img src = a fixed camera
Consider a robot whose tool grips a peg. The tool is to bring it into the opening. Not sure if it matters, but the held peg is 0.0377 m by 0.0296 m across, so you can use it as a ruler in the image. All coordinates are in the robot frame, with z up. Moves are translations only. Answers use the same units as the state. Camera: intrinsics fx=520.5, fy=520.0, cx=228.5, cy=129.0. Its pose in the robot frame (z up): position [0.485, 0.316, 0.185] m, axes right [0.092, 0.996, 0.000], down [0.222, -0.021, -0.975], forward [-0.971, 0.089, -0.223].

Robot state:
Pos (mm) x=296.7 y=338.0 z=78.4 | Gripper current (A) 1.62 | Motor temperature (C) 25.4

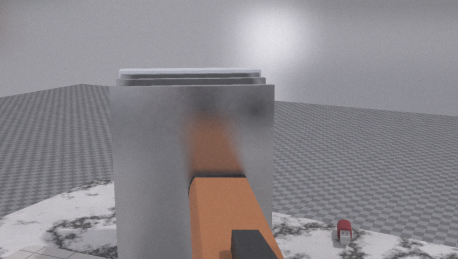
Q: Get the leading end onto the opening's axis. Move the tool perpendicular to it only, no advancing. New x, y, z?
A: x=296.7 y=338.0 z=77.0
